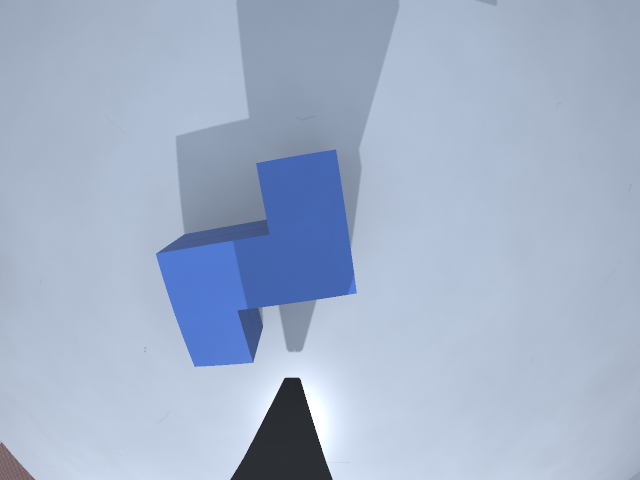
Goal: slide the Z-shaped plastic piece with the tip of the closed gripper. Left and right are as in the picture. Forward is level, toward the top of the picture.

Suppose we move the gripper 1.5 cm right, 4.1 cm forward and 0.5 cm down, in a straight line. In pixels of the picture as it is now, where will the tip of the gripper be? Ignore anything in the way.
(322, 305)

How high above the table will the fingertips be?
0.6 cm

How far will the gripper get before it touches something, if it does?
All the way
